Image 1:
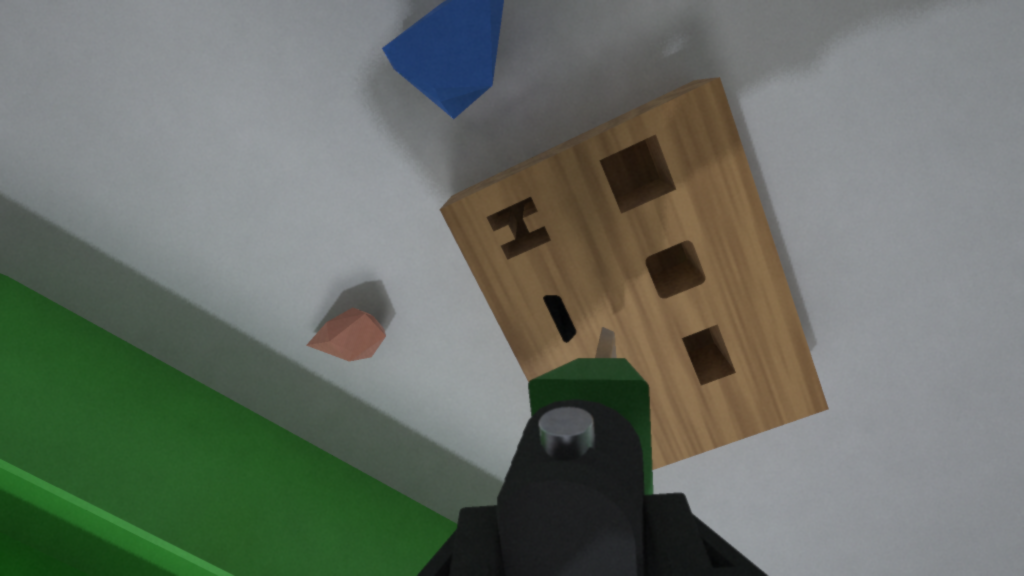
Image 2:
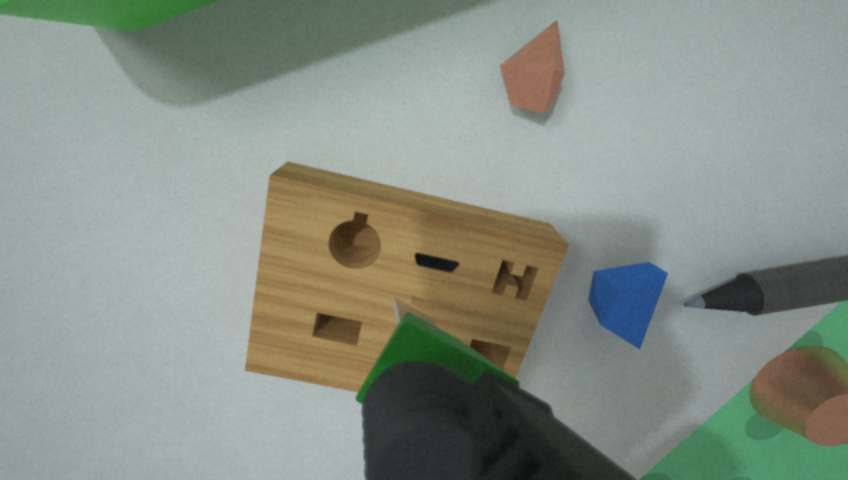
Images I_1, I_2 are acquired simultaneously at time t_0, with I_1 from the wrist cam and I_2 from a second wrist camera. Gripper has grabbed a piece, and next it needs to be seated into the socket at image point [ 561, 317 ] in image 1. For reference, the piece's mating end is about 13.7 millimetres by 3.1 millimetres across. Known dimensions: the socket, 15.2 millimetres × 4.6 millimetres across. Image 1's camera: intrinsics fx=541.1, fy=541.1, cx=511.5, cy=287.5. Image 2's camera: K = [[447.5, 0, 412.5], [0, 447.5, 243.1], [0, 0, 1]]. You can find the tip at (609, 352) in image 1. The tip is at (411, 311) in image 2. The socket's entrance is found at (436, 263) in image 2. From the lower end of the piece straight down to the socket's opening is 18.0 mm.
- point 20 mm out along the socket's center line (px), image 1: (564, 349)
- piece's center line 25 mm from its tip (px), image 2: (425, 350)
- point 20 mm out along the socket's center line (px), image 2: (439, 291)
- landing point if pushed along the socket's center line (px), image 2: (411, 284)
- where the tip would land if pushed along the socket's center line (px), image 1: (601, 323)
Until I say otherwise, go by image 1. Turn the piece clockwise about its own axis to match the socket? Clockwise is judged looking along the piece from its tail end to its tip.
no
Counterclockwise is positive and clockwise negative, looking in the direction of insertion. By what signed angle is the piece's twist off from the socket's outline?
-19°
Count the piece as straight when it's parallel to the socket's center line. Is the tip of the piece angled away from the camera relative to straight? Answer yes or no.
yes
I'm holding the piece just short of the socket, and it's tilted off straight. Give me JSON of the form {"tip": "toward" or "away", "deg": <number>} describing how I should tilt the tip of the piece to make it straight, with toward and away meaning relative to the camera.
{"tip": "toward", "deg": 3}
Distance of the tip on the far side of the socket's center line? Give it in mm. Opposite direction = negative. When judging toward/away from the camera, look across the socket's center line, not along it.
+3.8
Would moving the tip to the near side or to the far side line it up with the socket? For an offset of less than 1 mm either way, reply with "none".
near side
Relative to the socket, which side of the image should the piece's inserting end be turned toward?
Left
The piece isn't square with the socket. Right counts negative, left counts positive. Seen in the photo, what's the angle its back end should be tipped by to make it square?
-11°
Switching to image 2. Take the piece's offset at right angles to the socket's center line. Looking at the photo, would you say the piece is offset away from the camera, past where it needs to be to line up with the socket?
Yes
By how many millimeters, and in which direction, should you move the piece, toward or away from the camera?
7.1 mm toward the camera
